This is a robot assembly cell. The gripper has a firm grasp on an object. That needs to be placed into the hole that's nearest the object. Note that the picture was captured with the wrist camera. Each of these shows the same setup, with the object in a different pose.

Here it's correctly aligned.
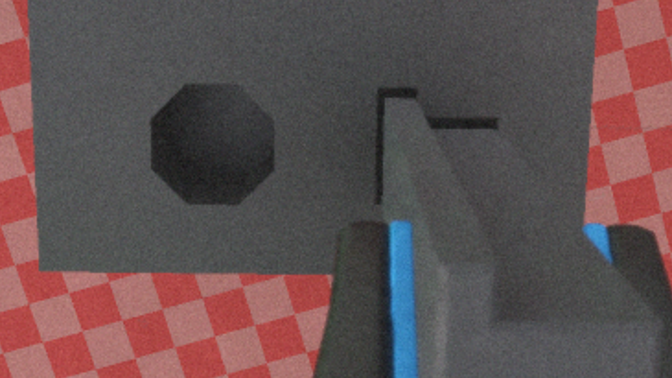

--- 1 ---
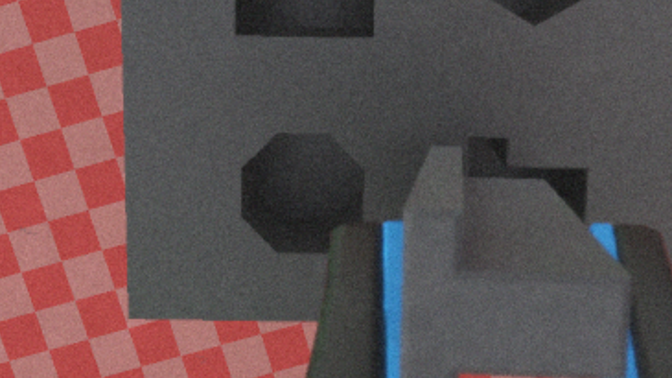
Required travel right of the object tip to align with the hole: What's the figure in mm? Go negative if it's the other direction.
6.3
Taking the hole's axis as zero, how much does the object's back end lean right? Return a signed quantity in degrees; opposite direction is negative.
-5
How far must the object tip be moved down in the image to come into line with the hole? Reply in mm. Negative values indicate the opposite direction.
0.0
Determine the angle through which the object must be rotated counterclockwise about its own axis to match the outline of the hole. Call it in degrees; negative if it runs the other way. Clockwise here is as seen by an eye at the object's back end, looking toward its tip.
0
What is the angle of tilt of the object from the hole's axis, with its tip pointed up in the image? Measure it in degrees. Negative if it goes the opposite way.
-6
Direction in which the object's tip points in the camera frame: [0.10, -0.08, 0.99]

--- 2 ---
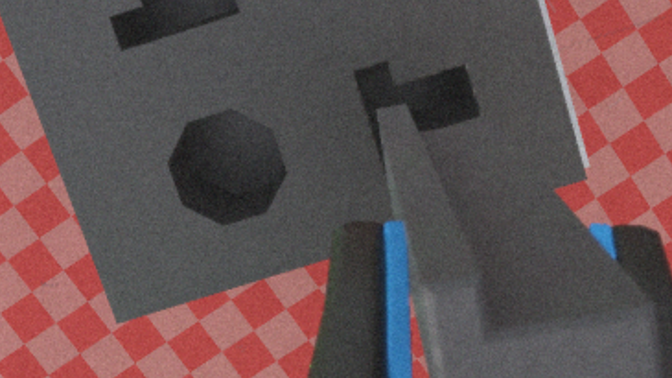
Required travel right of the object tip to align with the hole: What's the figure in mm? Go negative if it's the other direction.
-1.1
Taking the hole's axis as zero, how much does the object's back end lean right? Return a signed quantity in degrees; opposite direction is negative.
0
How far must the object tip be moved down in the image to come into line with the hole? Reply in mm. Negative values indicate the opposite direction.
-3.5
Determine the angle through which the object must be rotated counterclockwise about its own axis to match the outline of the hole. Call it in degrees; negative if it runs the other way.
8
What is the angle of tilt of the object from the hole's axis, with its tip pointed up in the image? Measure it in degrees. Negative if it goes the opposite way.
0
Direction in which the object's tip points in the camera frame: [-0.01, -0.21, 0.98]

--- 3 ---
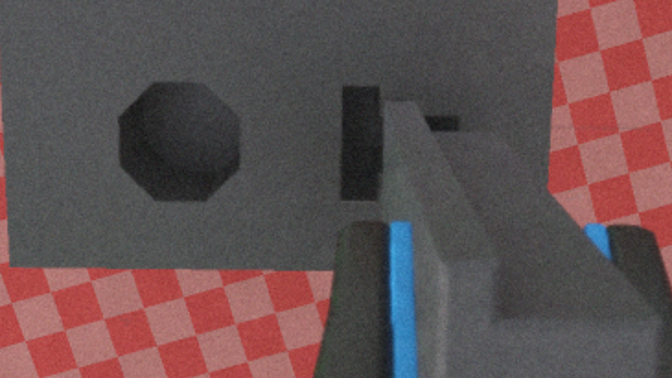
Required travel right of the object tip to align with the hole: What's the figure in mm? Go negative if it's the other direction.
-5.1
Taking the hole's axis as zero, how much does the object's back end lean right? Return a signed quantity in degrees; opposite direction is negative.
0
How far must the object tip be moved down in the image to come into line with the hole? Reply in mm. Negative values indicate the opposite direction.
-0.3
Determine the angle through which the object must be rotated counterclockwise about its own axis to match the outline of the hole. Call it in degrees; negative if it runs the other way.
0
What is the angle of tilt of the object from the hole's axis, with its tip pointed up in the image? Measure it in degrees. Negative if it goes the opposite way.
0
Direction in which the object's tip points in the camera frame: [-0.02, -0.20, 0.98]
